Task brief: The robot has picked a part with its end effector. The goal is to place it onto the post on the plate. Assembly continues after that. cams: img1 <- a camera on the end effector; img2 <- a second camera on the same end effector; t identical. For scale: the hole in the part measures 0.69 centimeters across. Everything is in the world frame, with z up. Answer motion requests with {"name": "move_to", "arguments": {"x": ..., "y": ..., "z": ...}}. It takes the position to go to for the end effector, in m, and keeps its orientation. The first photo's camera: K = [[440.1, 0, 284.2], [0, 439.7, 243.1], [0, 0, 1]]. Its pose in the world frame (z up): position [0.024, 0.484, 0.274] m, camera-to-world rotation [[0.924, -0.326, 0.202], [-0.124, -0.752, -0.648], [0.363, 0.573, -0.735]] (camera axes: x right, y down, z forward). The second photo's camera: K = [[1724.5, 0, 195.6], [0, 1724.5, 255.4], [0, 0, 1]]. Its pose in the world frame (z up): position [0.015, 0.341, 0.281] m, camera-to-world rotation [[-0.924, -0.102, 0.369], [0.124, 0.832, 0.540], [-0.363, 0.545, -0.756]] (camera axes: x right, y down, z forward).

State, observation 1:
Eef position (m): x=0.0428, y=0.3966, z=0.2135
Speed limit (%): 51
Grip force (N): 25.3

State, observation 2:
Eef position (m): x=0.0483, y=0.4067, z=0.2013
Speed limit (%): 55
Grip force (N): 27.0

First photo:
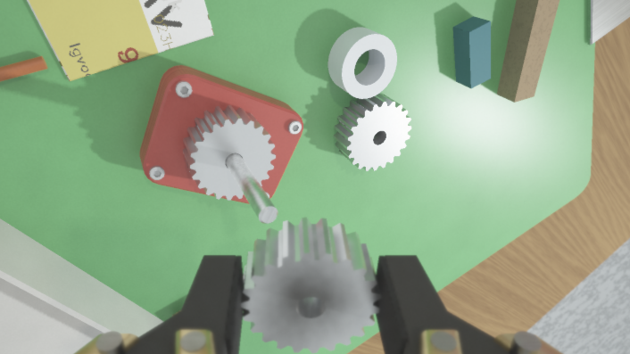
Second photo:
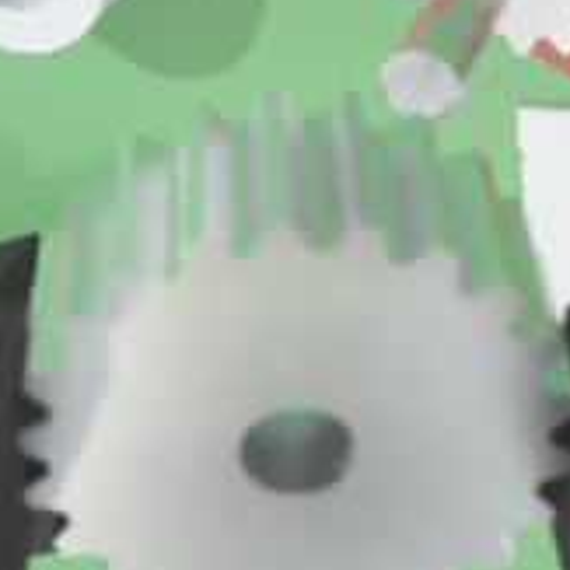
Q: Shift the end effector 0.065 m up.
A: {"name": "move_to", "arguments": {"x": 0.0483, "y": 0.4067, "z": 0.2663}}

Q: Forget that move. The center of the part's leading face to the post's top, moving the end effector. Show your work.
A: Now at x=0.0483, y=0.4067, z=0.2013
Move by x=-0.0009, y=-0.0007, z=-0.0279
x: 0.0483 - 0.0009 = 0.0474
y: 0.4067 - 0.0007 = 0.4060
z: 0.2013 - 0.0279 = 0.1734
Final answer: {"name": "move_to", "arguments": {"x": 0.0474, "y": 0.4060, "z": 0.1734}}
